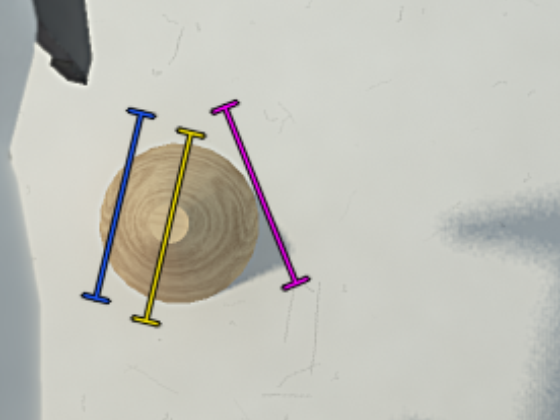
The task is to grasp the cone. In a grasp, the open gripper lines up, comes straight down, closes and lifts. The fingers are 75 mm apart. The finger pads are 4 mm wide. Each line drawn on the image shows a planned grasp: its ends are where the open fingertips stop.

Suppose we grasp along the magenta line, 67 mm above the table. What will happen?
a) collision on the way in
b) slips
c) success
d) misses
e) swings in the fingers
d
